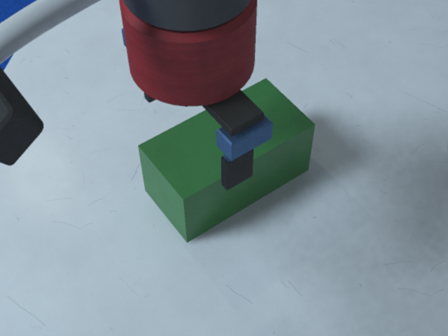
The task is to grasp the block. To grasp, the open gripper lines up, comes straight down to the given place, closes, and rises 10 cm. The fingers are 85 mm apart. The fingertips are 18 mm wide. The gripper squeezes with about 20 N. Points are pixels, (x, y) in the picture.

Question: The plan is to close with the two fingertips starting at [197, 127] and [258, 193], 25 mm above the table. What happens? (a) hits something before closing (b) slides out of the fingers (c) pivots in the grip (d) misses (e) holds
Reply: e
